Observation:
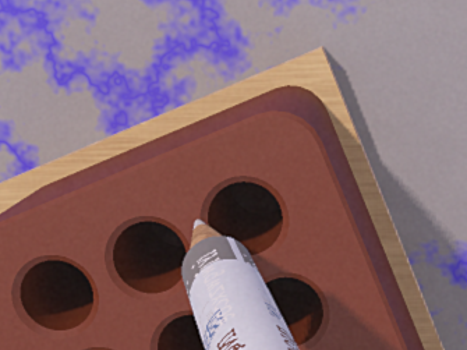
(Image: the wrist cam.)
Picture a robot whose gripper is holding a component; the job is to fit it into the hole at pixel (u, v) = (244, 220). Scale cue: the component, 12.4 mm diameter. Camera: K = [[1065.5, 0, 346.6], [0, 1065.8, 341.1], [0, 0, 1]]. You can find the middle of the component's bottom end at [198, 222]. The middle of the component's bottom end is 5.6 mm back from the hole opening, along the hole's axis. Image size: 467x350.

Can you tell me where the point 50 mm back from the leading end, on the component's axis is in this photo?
[237, 318]
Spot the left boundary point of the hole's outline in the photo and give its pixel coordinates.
[206, 220]
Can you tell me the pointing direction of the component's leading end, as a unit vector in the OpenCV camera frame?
[-0.25, -0.40, 0.88]
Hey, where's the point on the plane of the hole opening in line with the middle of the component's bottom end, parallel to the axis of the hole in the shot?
[201, 216]
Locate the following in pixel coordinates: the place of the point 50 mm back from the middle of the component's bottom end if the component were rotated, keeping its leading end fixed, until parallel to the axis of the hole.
[154, 290]
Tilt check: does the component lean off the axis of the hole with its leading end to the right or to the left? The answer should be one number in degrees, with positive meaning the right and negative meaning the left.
-14
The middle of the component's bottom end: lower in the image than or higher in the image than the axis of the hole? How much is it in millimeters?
Higher, 0.8 mm
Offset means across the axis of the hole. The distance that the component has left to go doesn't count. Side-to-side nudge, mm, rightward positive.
8.7 mm
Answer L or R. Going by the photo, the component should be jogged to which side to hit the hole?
R
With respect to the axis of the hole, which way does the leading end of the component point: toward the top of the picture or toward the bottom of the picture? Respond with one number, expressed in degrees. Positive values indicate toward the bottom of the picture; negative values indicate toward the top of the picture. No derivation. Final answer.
-6
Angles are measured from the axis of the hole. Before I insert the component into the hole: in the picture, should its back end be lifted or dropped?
Lifted
